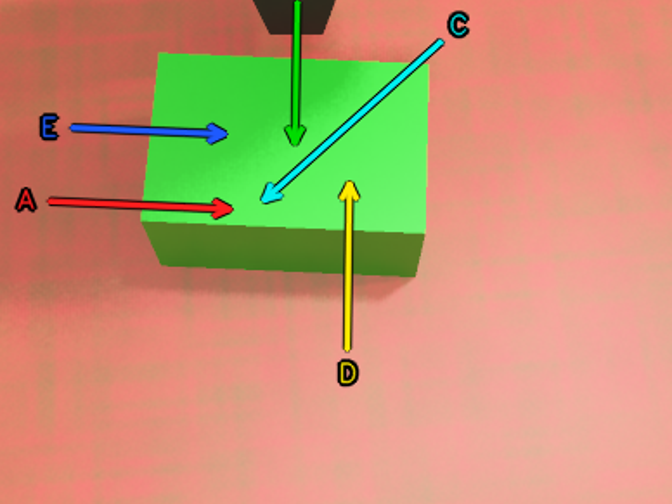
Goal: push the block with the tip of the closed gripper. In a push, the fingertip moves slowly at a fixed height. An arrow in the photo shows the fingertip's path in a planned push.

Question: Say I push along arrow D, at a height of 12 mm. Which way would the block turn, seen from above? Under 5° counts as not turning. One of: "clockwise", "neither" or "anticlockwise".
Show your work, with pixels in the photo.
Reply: The push goes from (347, 348) to (349, 184).
In the photo, it goes mostly up.
The center of mass is at (290, 168). Projected to the push's height, it's at (291, 173).
The push's line passes right of the center of mass.
Pushing up, right of the center of mass, turns it counterclockwise.
Answer: anticlockwise
